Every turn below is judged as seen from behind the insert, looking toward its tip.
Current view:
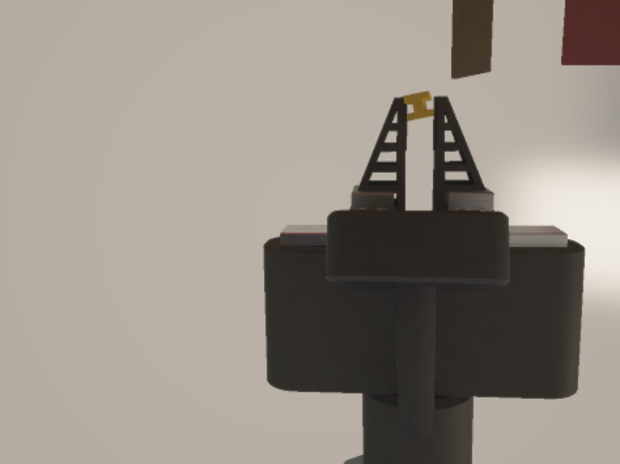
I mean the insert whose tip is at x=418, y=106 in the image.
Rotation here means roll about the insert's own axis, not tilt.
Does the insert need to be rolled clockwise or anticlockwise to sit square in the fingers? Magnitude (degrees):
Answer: Anticlockwise, 11°
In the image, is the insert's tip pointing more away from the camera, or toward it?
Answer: Toward
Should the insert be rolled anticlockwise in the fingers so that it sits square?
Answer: Yes
